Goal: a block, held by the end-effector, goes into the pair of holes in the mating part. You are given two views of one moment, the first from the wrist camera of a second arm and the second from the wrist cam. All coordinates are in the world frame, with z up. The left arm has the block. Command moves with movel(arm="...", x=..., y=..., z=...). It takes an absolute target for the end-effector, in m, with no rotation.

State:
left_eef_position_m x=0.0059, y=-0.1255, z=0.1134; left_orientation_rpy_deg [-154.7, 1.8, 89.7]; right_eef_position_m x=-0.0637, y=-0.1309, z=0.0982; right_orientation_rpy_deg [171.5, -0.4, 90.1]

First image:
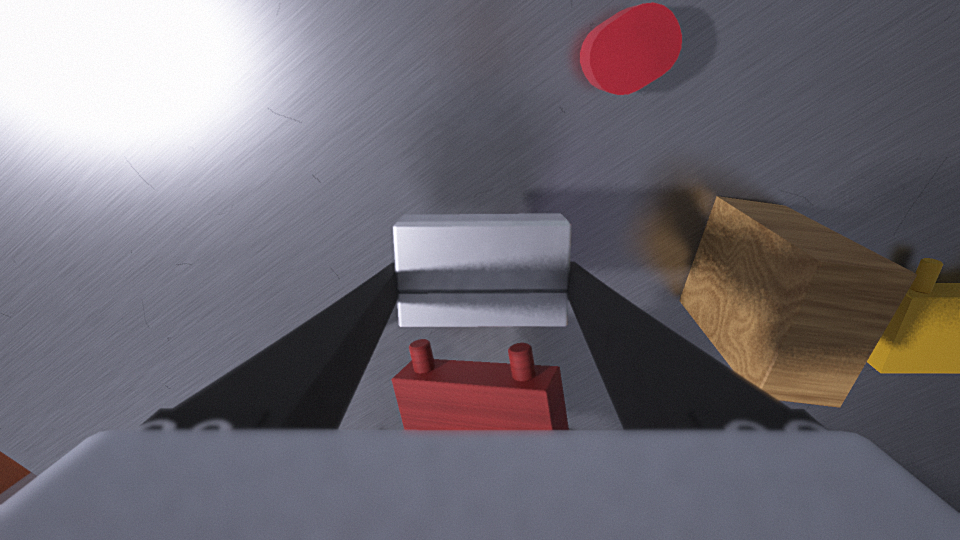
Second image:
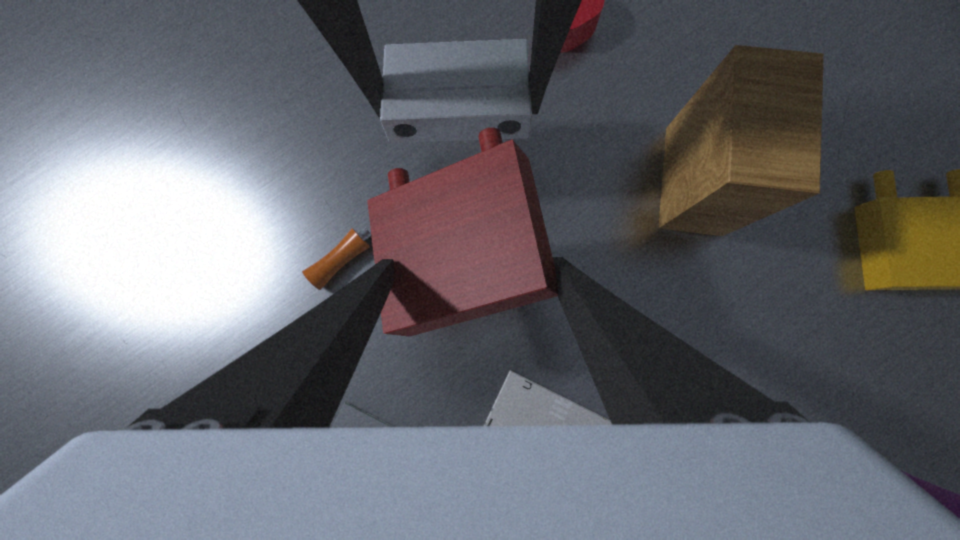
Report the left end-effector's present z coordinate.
0.1134
